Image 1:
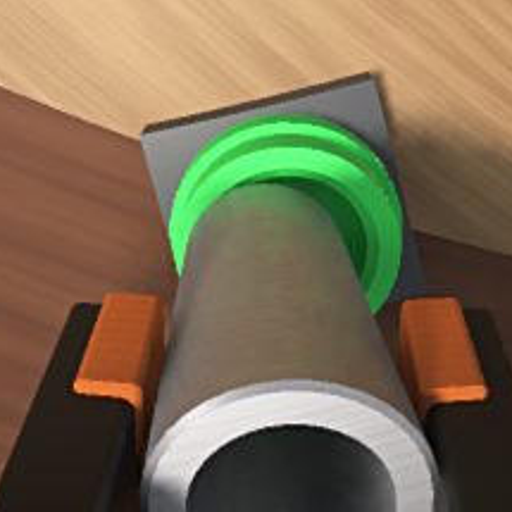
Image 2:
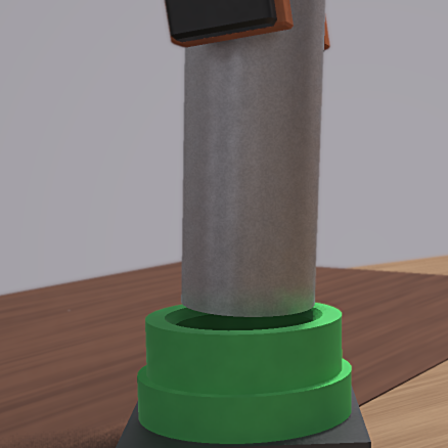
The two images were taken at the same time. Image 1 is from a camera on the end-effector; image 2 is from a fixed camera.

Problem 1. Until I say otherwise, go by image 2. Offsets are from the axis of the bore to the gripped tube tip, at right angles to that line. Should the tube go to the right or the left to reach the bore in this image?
The left
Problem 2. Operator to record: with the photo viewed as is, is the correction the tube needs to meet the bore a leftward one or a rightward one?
Leftward
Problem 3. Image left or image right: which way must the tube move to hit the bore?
Image left
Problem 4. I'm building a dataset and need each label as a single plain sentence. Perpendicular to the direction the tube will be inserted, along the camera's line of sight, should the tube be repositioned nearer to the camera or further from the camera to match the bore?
It should be repositioned nearer to the camera.
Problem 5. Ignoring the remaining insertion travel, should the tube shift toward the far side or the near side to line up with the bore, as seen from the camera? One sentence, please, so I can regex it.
It should shift toward the near side.
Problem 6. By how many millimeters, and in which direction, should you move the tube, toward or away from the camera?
4.3 mm toward the camera
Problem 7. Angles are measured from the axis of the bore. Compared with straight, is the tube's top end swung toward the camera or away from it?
The top end is swung toward the camera.
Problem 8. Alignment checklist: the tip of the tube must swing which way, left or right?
right
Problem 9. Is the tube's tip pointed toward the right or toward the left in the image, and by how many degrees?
Toward the left, 2°
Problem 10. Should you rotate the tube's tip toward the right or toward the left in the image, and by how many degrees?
Toward the right, 2°
